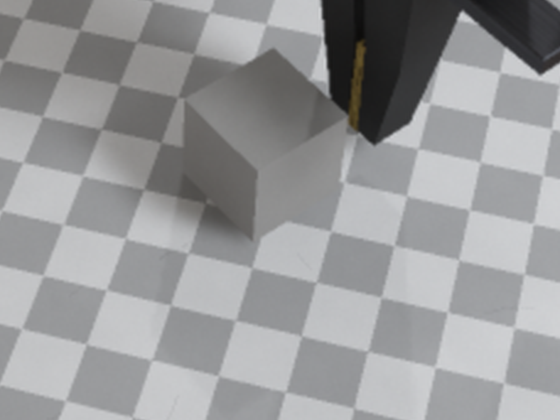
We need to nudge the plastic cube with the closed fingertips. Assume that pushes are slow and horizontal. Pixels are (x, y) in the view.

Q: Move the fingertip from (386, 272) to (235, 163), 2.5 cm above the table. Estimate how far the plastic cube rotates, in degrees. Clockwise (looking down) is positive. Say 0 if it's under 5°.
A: 33
